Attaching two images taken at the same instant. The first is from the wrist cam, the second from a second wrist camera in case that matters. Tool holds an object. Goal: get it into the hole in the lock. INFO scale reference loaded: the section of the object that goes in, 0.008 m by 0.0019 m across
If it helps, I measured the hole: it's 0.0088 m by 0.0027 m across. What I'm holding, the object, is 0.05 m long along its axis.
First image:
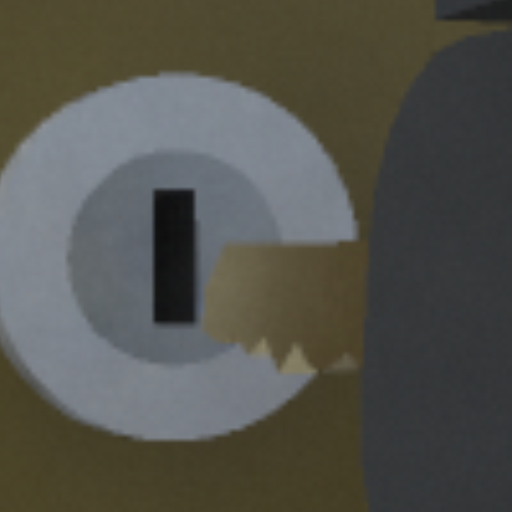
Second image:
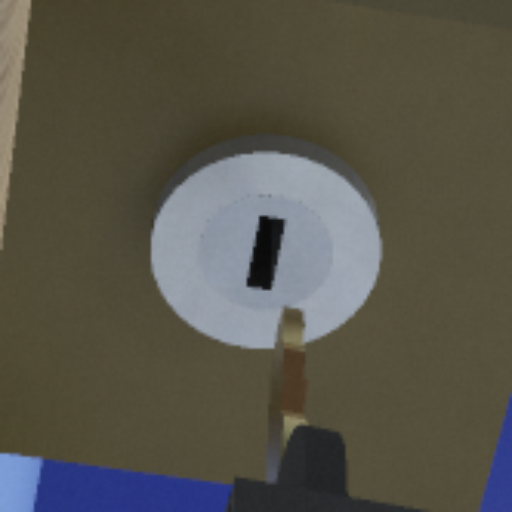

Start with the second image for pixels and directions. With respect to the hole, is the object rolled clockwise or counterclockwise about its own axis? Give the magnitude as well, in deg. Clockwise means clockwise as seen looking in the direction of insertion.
Clockwise, 3 deg
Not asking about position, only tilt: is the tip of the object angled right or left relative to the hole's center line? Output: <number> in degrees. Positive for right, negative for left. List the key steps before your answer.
Tip at (290, 318)
20 mm back along its center line: (287, 476)
If it were straight, that would be at (293, 484)
The difference has a component of 6.2 px left
At about 12.48 px/mm, that's 6.2 / 12.48 = 0.5 mm
Its rear end leans asin(0.5 / 20) = 1° that way, so its tip points right
=> 1
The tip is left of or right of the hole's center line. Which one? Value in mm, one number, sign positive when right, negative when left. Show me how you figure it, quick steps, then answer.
Tip at (290, 318), hole at (265, 253)
Gap along the axis ≈ 14.2 mm
Pushed straight in, it lands at (288, 226)
Its miss has a component of 23.2 px right
Scale that way ≈ 9.71 px/mm
Offset = 23.2 / 9.71 = 2.4 mm
=> 2.4
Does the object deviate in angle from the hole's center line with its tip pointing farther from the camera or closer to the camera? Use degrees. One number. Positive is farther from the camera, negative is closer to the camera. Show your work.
Tip at (290, 318)
20 mm back along its center line: (287, 476)
If it were straight, that would be at (293, 484)
The difference has a component of 7.0 px closer to the camera
At about 10.03 px/mm, that's 7.0 / 10.03 = 0.7 mm
Its rear end leans asin(0.7 / 20) = 2° that way, so its tip points farther from the camera
=> 2
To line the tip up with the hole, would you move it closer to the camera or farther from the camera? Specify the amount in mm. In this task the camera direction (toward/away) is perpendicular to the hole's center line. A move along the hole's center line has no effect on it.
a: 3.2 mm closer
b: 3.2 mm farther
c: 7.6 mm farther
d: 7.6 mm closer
b
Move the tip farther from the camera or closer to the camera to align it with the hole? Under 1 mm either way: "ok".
Farther
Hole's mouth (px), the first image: (174, 258)
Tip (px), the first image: (219, 311)
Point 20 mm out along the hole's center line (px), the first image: (284, 248)
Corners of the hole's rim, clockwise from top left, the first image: (153, 190), (195, 189), (196, 325), (154, 326)
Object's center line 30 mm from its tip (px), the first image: (450, 327)
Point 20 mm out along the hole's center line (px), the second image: (264, 390)
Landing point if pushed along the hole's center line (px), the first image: (147, 312)
